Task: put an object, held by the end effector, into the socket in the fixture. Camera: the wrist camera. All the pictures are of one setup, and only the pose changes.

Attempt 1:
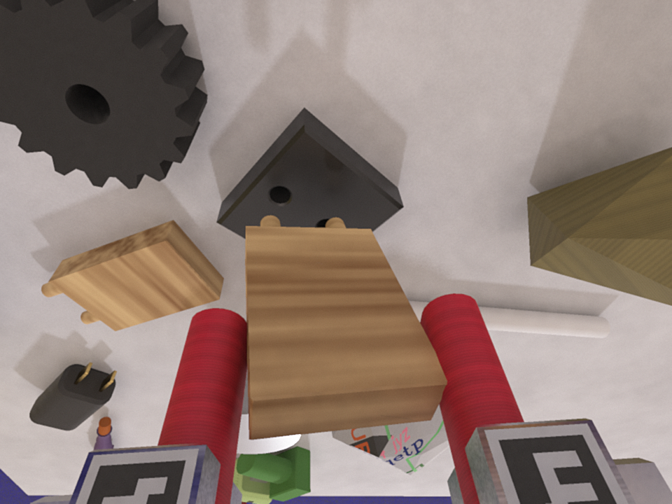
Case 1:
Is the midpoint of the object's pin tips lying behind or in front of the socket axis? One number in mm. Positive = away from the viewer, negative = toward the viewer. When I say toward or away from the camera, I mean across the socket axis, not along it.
-3.3
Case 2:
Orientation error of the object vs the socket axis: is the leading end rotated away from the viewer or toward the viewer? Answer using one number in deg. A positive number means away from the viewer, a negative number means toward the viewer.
8
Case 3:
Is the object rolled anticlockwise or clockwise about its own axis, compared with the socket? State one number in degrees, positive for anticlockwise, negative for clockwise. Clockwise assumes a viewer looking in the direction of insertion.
34
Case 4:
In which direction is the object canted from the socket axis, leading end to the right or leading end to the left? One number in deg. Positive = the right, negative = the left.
-8
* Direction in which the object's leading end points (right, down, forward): [-0.20, -0.58, 0.79]

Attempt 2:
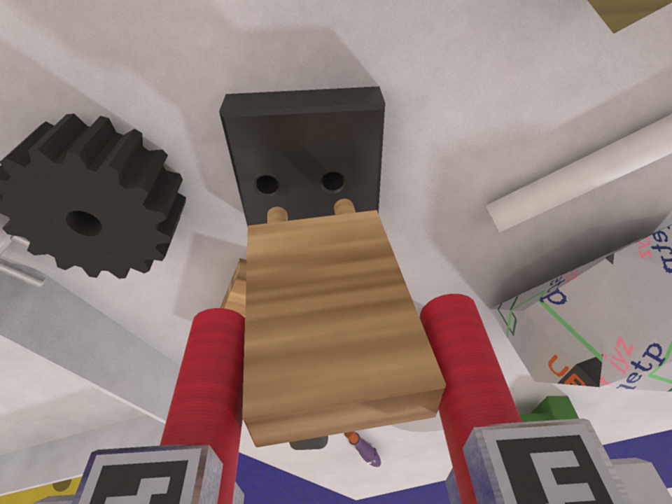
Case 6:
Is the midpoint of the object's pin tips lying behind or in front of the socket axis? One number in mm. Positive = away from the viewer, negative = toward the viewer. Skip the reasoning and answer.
5.0
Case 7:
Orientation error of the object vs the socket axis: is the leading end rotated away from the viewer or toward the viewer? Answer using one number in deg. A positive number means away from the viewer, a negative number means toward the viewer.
2
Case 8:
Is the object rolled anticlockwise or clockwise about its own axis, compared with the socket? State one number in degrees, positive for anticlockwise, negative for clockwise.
0
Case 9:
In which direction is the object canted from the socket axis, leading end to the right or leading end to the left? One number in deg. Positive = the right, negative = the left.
-6
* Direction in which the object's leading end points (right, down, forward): [-0.15, -0.67, 0.73]

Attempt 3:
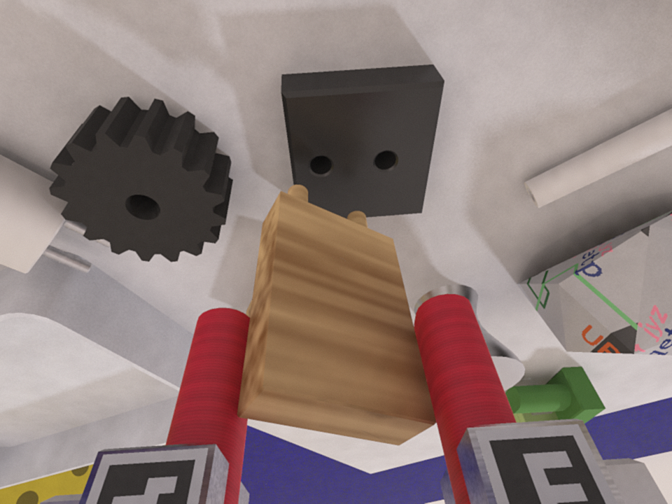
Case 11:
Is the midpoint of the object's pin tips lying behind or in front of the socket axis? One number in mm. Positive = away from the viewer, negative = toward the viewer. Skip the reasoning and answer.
5.6
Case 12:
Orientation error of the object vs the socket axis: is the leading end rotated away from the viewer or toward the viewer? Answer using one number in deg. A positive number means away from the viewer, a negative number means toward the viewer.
3
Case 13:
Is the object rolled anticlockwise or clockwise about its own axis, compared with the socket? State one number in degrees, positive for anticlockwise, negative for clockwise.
-32
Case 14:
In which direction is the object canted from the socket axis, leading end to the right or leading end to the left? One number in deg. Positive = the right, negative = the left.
1
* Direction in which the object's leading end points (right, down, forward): [-0.05, -0.70, 0.72]

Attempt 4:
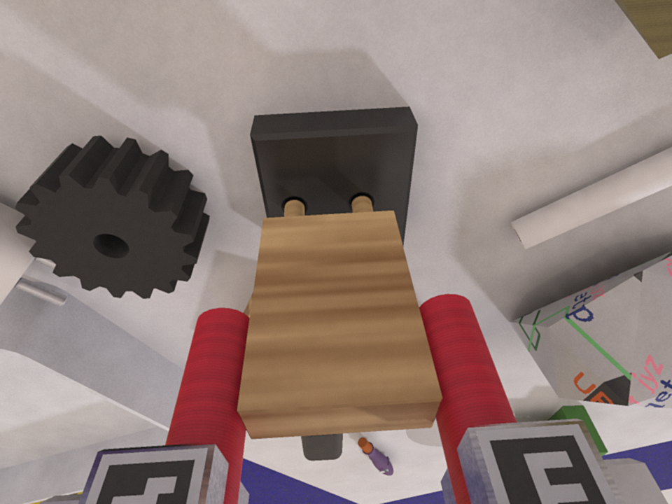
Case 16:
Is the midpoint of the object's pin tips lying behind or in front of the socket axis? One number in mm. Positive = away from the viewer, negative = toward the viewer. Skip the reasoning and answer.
0.0
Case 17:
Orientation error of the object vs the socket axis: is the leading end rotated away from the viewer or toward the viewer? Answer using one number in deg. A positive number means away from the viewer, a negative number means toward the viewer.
0
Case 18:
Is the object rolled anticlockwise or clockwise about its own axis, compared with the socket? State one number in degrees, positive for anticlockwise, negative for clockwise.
0
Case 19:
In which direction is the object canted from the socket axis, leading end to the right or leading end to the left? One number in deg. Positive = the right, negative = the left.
0
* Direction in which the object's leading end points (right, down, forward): [-0.05, -0.70, 0.72]

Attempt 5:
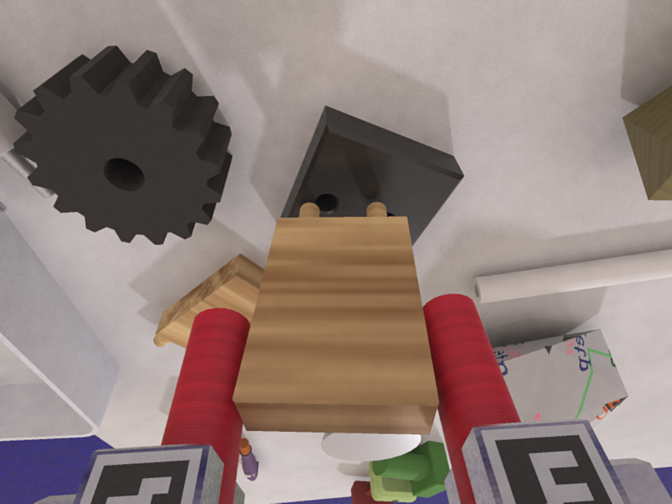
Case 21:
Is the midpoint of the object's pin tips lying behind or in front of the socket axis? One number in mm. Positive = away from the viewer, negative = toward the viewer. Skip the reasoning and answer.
-3.4
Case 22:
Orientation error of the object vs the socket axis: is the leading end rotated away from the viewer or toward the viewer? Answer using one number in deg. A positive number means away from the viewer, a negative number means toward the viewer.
3
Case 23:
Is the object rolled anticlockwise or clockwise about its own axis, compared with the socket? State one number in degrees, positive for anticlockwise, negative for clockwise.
25
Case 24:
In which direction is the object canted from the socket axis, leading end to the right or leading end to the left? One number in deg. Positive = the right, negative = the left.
5
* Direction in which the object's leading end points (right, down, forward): [0.04, -0.67, 0.74]

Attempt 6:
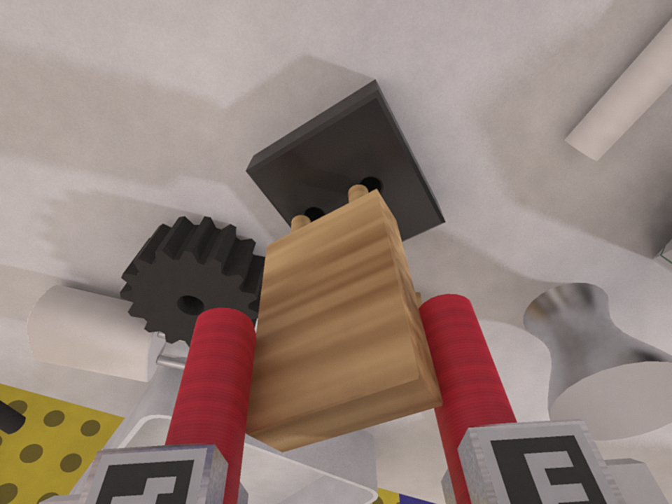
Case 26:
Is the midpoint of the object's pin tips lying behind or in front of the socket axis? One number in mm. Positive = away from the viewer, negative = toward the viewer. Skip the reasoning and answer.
0.4
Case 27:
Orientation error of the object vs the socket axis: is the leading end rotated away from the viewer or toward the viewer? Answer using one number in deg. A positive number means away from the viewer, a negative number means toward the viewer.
-6
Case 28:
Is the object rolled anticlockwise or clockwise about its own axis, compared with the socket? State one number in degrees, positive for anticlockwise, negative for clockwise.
-1
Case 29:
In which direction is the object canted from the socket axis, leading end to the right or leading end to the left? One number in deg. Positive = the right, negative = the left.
-5
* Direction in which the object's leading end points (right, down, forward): [-0.05, -0.68, 0.73]
